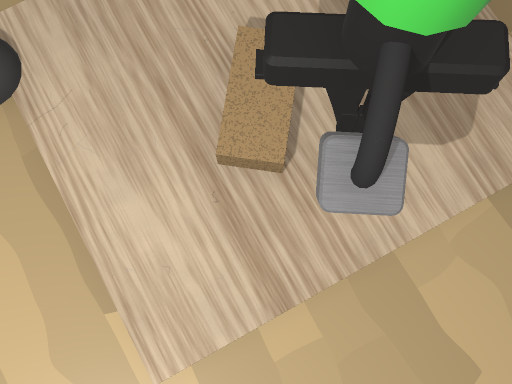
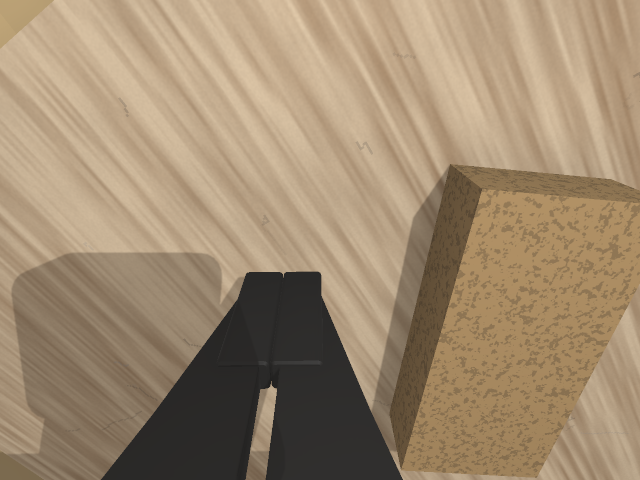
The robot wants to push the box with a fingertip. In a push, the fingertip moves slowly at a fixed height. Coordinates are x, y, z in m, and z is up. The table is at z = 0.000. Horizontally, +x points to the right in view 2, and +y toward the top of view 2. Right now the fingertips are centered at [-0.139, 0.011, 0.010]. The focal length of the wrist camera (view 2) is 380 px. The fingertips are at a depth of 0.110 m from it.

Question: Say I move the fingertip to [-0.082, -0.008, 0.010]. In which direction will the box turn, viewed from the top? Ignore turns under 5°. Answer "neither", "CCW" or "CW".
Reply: neither

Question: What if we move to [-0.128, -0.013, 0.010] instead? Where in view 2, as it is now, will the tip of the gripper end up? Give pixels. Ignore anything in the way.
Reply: [322, 347]

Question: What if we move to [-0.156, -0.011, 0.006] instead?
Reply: [236, 333]

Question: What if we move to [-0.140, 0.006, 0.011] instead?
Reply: [280, 297]

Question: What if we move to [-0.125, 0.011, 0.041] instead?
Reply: [337, 354]

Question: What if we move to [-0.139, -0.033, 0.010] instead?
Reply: [289, 394]

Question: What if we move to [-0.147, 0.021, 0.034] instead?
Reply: [240, 301]
